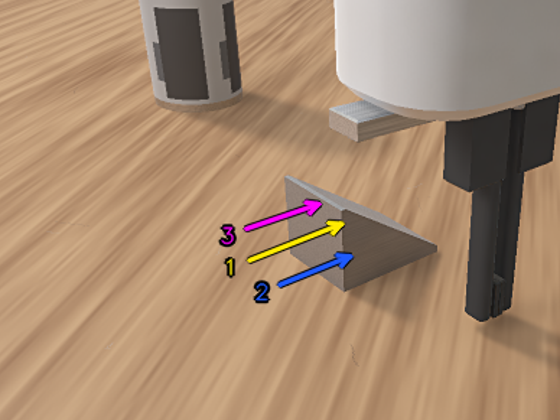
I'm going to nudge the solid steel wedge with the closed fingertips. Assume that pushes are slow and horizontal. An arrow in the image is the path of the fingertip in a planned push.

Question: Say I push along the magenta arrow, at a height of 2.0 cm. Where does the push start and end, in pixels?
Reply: From (246, 228) to (318, 204)

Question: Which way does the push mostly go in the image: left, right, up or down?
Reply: right

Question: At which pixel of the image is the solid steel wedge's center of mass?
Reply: (350, 232)

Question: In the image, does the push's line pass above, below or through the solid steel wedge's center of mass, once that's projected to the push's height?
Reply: Above it

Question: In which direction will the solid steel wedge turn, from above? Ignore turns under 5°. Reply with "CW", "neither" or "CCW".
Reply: CW
